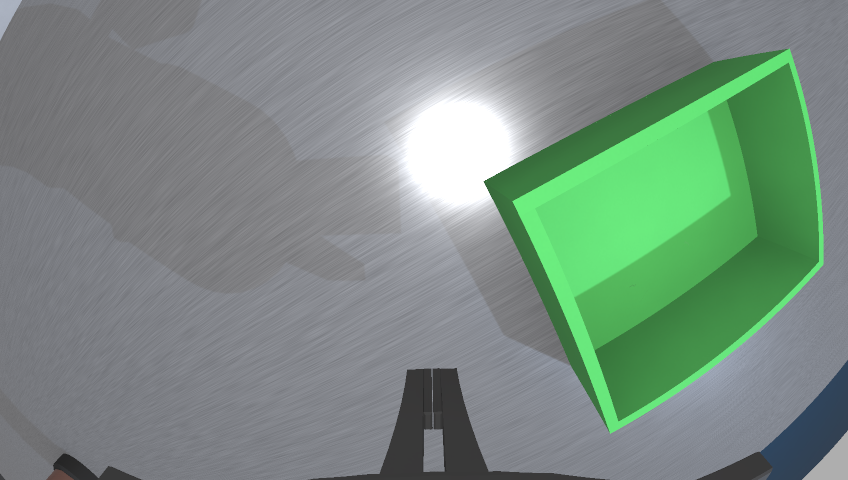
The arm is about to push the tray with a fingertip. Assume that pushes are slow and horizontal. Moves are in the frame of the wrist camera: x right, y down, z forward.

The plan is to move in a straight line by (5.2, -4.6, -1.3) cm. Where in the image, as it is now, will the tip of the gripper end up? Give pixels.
(630, 210)

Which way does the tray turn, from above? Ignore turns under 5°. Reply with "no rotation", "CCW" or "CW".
CW
